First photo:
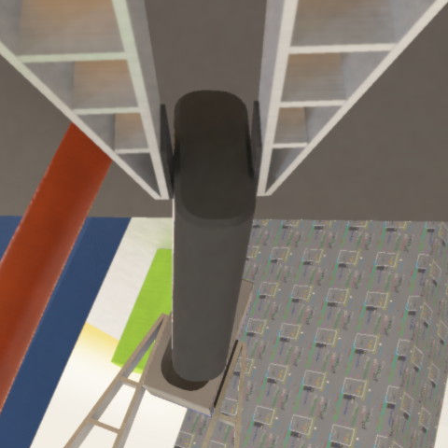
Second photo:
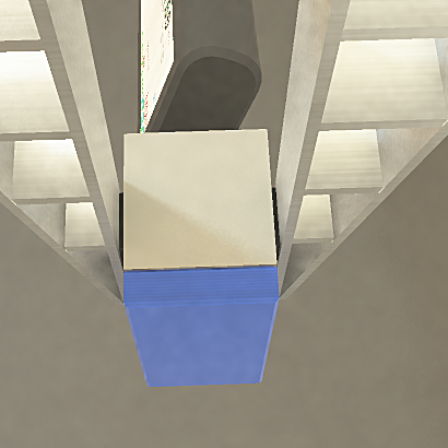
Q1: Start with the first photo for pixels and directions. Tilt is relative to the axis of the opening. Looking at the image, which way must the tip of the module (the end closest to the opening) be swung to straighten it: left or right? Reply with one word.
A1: right
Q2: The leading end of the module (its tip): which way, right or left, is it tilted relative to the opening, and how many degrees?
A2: Left, 4°
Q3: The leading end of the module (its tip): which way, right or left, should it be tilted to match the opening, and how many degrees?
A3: Right, 4°
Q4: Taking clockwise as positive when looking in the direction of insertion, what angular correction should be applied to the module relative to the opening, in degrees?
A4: 22°
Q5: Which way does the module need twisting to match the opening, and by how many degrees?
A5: Clockwise, 22°
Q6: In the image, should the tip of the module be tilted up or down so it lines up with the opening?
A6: up
